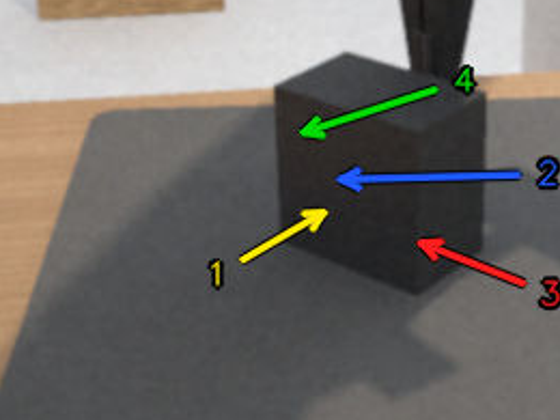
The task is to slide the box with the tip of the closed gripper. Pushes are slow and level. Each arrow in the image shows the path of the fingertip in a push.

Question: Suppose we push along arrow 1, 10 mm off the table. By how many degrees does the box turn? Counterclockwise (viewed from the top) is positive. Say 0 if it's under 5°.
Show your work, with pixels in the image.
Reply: The push goes from (242, 259) to (323, 212).
In the image, it goes mostly right.
The center of mass is at (380, 169). Projected to the push's height, it's at (381, 221).
The push's line passes above the center of mass.
Pushing right, above the center of mass, turns it clockwise.
Answer: -22
